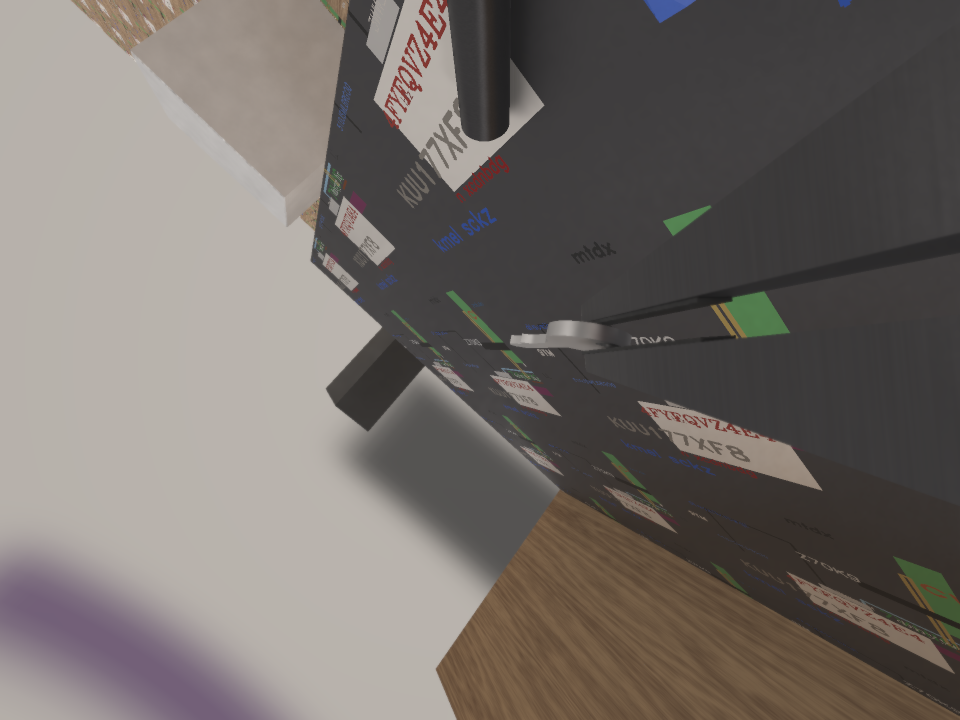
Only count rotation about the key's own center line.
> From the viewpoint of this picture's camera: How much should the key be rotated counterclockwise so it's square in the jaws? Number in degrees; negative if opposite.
+16
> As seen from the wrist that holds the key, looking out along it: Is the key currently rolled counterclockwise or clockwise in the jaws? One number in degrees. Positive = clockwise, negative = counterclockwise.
+16
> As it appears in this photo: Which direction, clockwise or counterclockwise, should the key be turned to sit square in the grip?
Counterclockwise
